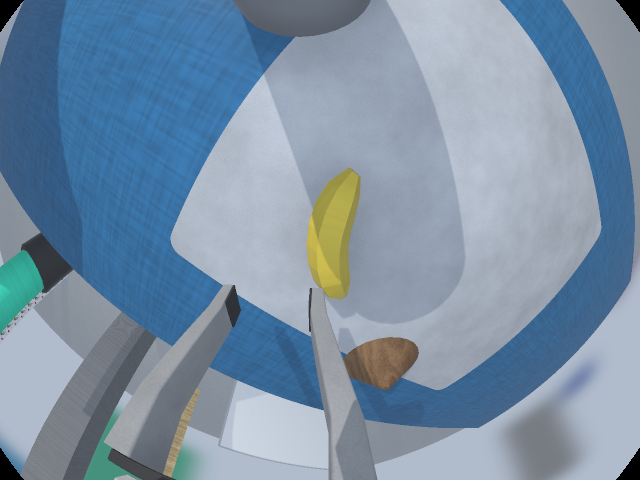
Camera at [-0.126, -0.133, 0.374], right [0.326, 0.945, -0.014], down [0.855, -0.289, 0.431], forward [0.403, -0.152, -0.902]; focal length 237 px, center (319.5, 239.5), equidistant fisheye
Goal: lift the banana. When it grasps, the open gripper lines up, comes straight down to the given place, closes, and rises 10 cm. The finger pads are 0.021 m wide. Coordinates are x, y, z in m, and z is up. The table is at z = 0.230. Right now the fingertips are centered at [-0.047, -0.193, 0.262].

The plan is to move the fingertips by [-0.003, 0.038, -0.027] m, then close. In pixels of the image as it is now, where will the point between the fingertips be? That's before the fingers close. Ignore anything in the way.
[329, 257]

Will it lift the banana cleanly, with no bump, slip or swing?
Yes.
